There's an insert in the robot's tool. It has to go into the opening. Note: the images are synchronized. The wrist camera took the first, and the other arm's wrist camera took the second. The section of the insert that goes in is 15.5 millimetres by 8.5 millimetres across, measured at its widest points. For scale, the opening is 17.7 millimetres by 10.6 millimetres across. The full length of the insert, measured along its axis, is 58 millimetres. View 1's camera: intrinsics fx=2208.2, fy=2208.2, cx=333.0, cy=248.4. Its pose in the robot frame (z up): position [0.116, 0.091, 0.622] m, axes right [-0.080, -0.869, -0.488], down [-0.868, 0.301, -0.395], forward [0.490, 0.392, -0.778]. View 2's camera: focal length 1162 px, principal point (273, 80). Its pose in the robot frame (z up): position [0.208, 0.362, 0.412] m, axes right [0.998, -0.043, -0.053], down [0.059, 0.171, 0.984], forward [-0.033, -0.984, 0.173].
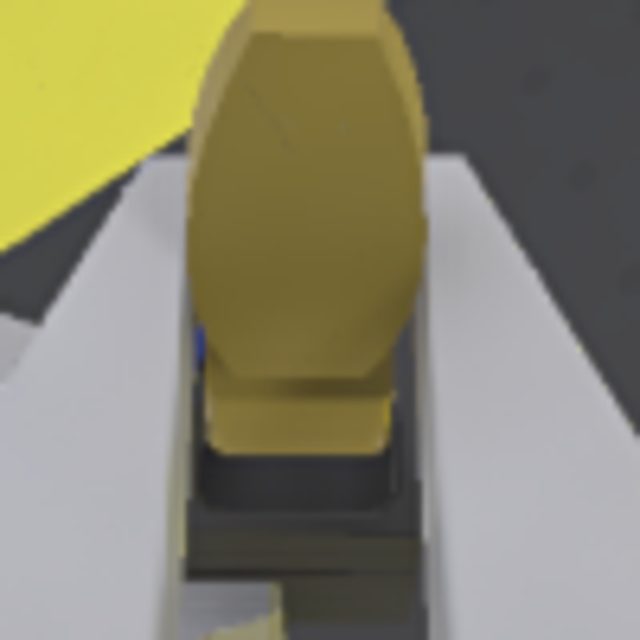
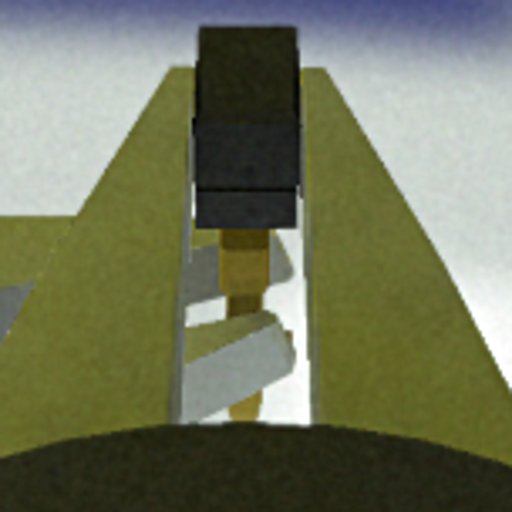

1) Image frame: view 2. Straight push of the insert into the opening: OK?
Yes. It's lined up and straight, so slide it straight in.
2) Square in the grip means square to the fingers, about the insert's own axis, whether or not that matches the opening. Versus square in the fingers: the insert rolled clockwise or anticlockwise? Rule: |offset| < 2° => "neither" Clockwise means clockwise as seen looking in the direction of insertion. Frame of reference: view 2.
neither
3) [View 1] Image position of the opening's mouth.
(296, 452)
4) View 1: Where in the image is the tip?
(297, 411)
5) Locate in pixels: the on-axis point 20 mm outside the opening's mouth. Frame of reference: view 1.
(299, 351)
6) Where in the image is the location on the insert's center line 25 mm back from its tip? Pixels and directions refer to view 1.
(303, 270)
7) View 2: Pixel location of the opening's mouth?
(247, 178)
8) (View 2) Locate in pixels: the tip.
(244, 217)
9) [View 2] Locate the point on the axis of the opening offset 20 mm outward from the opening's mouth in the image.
(246, 258)
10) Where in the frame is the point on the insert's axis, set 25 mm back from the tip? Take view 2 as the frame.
(244, 309)
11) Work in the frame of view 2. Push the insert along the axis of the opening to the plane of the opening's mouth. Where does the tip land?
(244, 178)
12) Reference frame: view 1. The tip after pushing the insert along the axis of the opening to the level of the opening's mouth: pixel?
(295, 456)
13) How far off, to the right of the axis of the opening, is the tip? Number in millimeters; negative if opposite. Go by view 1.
0
